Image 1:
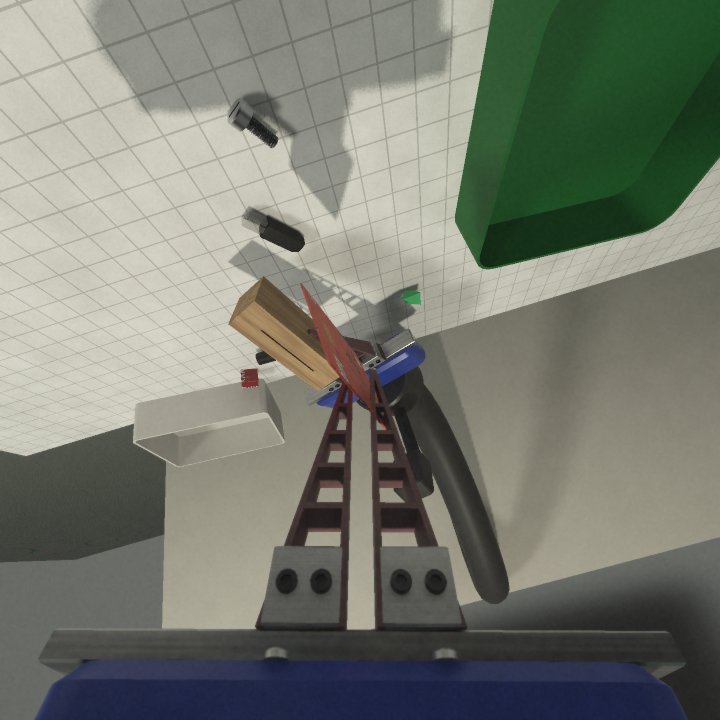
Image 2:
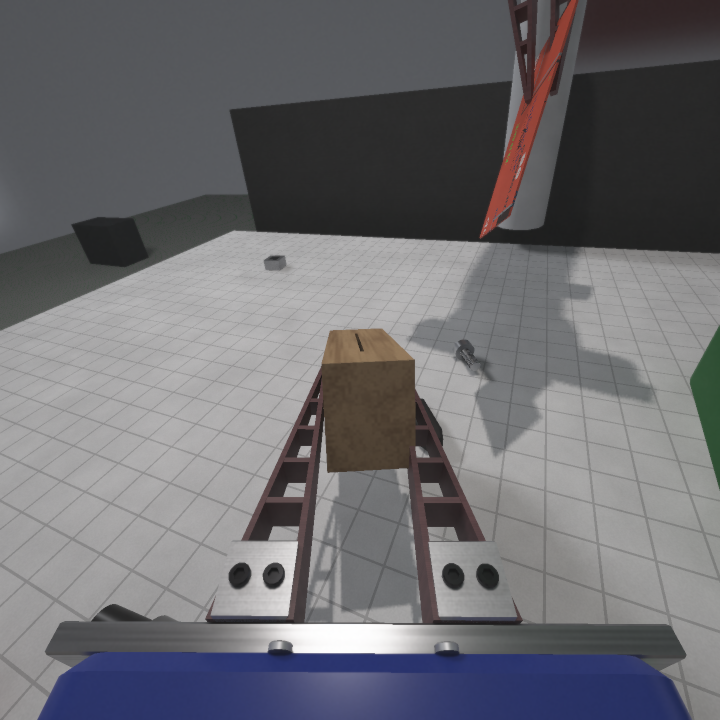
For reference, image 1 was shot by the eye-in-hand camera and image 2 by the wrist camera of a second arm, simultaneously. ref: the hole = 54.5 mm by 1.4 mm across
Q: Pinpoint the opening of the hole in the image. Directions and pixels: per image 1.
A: (288, 351)

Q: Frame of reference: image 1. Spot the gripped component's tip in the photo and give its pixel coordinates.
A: (329, 320)

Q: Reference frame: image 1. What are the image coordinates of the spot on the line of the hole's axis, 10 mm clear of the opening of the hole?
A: (287, 360)

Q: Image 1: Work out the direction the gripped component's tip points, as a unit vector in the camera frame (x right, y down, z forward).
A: [-0.25, -0.48, 0.84]

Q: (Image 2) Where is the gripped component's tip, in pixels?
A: (492, 229)

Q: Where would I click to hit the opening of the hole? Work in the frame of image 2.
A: (358, 340)

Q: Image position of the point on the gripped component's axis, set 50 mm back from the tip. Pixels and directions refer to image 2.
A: (527, 117)

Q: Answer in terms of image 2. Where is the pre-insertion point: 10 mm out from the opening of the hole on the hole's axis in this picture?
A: (357, 317)

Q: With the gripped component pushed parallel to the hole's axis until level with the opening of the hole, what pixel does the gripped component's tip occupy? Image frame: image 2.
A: (489, 329)

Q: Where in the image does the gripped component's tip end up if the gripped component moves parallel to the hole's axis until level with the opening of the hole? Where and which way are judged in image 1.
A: (331, 279)

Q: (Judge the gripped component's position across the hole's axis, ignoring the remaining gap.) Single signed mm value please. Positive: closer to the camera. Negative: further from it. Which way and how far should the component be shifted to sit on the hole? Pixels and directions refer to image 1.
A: -67.3

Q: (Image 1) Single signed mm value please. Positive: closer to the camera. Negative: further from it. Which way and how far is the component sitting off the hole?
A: 67.3

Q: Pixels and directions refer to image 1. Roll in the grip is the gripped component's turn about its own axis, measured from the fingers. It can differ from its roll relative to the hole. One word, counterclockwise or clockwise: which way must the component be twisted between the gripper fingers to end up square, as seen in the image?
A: clockwise

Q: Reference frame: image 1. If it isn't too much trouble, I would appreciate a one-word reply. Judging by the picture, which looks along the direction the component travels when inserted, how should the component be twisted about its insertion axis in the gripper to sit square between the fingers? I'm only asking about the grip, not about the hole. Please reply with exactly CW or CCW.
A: CW

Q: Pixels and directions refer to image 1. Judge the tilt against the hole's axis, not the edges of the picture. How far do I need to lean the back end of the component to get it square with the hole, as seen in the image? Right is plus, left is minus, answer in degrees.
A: -10°

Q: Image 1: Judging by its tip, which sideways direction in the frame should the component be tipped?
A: Right

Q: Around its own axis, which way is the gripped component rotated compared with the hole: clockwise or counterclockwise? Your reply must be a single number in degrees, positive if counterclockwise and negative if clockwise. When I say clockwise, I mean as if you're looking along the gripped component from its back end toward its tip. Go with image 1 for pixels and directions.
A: -9

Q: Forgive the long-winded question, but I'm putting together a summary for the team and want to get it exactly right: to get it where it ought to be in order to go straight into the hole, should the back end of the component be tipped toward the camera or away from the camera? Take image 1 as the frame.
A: Away

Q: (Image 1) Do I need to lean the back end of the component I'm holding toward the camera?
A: No.

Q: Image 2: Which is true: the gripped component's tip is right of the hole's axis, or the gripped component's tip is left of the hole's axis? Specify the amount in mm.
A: Right, 60.0 mm

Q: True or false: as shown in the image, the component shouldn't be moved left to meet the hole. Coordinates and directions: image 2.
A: False
